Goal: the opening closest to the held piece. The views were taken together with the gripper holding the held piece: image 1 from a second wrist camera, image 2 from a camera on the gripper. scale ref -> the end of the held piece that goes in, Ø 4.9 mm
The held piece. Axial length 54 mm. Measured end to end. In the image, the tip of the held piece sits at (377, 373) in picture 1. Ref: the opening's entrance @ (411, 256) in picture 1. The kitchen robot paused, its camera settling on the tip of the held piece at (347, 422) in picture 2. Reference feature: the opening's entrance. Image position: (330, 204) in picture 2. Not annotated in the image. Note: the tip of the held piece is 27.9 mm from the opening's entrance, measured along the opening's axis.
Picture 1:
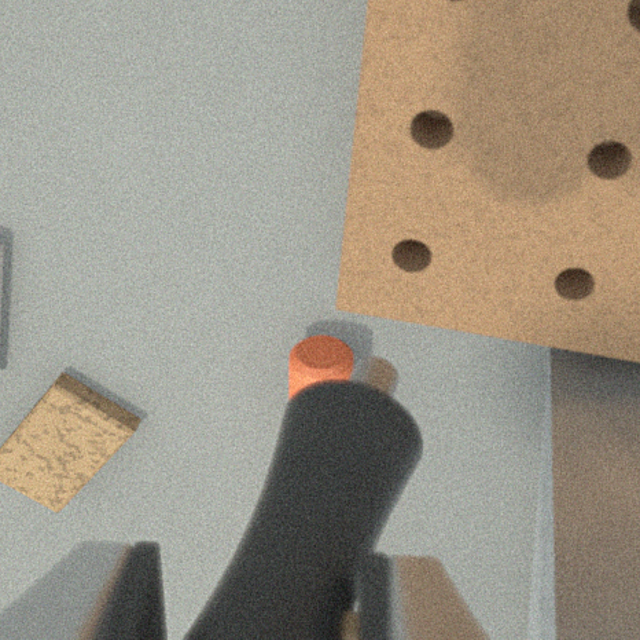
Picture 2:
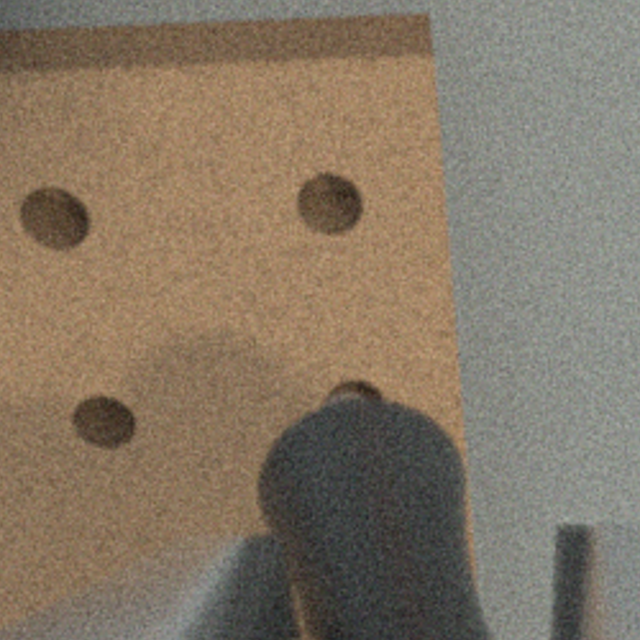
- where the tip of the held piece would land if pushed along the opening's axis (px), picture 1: (408, 230)
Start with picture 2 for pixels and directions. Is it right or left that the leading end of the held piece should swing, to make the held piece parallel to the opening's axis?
right
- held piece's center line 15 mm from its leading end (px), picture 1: (334, 480)
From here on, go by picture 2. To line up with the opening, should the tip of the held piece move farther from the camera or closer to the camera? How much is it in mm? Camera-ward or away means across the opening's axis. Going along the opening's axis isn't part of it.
3.8 mm closer
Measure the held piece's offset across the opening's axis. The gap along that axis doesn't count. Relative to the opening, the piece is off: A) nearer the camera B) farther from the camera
B
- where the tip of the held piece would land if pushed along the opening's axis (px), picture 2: (347, 249)
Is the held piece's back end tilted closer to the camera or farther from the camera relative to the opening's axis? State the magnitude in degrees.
1° closer
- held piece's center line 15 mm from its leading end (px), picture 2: (374, 538)
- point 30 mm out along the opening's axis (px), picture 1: (379, 416)
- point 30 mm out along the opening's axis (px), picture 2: (326, 389)
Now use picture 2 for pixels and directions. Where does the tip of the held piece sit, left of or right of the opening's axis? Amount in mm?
1.5 mm right
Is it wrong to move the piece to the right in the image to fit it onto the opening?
Yes
